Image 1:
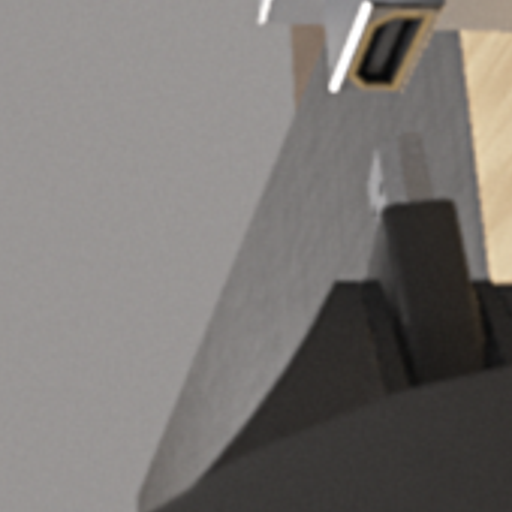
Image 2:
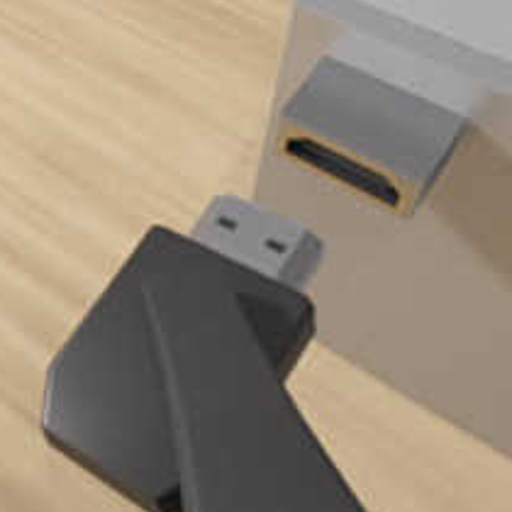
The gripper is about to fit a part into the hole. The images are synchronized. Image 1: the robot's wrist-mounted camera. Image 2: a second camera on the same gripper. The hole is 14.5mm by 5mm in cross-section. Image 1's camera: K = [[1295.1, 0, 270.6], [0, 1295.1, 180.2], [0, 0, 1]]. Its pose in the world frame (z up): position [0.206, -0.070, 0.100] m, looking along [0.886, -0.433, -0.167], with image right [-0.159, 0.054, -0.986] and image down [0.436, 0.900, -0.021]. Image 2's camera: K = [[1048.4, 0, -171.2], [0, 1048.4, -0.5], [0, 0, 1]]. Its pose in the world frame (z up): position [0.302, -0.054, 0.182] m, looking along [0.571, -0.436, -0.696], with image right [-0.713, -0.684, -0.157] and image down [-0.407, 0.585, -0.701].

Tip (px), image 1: [392, 163]
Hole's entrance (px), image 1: [385, 52]
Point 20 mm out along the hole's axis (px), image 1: [403, 219]
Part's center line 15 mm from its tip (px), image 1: [416, 293]
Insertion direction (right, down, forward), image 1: [-0.05, -0.90, 0.43]
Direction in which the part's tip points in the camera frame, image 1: [-0.12, -0.89, 0.44]
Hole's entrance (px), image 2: [341, 167]
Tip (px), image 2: [269, 219]
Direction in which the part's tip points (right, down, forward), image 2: [0.66, -0.64, 0.40]
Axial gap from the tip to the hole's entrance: 12.0 mm
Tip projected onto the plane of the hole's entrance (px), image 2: [315, 156]
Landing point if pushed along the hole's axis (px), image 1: [382, 67]

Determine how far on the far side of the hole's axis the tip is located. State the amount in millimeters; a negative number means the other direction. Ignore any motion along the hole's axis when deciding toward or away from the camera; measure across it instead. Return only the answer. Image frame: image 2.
+1.0

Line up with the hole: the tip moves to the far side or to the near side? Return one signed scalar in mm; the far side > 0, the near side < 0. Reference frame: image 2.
-1.0

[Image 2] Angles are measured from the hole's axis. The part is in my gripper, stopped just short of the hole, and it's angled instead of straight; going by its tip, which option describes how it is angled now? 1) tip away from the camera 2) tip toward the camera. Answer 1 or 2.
2

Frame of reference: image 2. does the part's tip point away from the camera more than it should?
no

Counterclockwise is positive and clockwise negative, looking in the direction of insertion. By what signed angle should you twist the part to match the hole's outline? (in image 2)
-8°

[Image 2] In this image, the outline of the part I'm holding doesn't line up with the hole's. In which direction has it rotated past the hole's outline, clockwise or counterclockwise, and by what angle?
Counterclockwise, 8°.

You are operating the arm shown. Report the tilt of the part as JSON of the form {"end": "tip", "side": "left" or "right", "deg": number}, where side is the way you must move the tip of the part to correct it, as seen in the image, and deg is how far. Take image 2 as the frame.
{"end": "tip", "side": "right", "deg": 2}

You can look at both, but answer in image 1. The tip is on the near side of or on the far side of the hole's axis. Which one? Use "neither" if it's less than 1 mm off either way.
Far side

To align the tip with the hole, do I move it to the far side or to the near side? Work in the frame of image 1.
Near side

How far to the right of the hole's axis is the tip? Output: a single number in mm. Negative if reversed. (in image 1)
-0.6

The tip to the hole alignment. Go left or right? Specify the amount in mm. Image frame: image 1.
0.6 mm right
